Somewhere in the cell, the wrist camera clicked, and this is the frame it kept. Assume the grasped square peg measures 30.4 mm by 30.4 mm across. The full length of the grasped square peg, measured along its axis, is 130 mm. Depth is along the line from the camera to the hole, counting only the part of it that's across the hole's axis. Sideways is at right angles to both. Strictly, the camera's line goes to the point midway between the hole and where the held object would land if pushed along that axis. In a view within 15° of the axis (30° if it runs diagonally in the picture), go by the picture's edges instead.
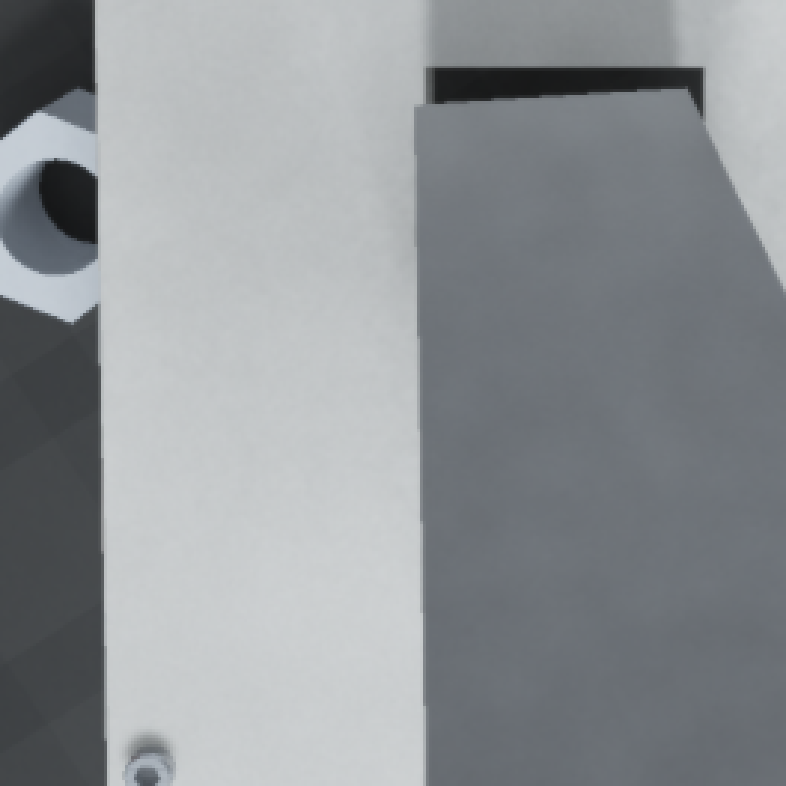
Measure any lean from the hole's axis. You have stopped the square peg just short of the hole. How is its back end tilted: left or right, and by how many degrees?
Right, 14°
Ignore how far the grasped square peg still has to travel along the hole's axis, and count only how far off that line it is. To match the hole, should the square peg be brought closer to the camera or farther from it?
Closer
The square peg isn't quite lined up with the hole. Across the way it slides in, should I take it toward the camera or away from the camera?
toward
